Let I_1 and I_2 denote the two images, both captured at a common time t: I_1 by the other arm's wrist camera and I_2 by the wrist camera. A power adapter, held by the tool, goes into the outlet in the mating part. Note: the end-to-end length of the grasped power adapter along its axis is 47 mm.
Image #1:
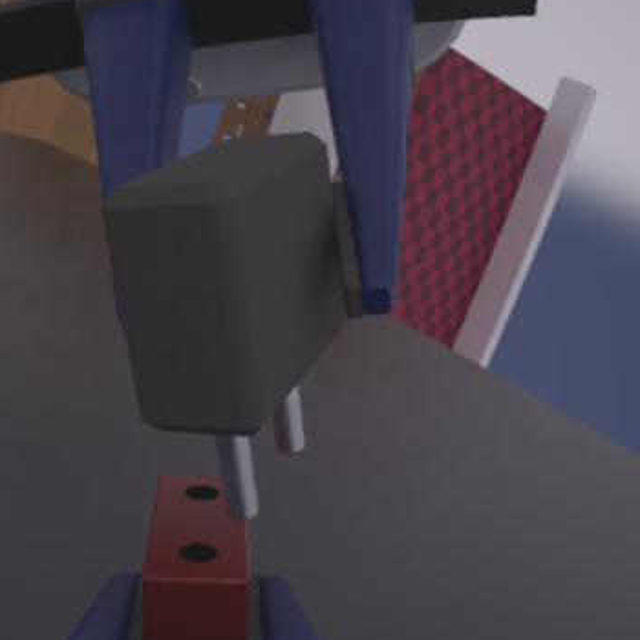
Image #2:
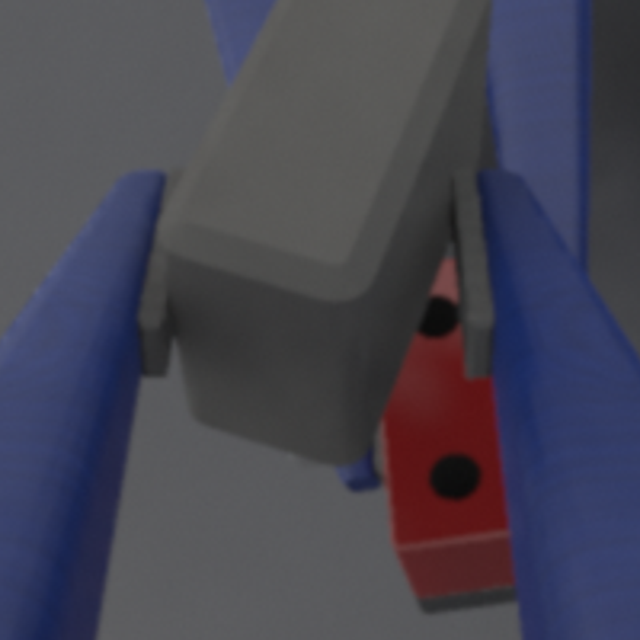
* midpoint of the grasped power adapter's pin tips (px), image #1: (268, 479)
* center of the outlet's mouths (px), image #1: (200, 520)
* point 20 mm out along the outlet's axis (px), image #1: (202, 393)
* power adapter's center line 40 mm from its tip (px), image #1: (230, 205)
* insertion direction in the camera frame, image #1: [-0.02, 0.94, 0.35]
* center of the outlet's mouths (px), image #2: (445, 395)
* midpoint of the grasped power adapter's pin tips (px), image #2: (341, 374)
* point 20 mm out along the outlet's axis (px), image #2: (421, 308)
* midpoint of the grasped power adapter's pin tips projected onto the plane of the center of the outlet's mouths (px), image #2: (353, 403)
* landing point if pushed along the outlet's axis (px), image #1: (266, 524)

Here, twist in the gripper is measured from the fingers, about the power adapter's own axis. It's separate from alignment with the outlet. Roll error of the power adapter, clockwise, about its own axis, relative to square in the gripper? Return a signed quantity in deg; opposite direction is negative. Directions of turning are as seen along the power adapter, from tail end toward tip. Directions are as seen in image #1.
+19

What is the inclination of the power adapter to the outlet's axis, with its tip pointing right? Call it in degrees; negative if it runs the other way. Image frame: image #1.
+9

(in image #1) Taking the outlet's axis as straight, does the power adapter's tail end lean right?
no

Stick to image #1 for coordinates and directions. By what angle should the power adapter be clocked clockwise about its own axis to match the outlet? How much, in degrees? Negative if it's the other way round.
-23

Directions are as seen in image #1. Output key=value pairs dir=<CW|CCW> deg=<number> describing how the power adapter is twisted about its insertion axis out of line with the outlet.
dir=CW deg=23

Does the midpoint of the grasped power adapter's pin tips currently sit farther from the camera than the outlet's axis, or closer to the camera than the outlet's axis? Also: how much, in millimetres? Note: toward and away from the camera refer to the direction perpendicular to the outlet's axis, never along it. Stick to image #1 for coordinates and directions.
closer, 0.4 mm

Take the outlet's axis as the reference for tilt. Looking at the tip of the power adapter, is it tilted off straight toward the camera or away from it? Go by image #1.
Away

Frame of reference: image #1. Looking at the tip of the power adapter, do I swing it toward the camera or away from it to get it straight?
Toward

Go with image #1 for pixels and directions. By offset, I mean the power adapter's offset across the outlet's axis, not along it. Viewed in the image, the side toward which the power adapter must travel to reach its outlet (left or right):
Left

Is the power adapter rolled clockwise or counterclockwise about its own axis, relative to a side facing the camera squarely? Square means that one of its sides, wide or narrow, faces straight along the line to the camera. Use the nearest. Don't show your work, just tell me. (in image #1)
clockwise
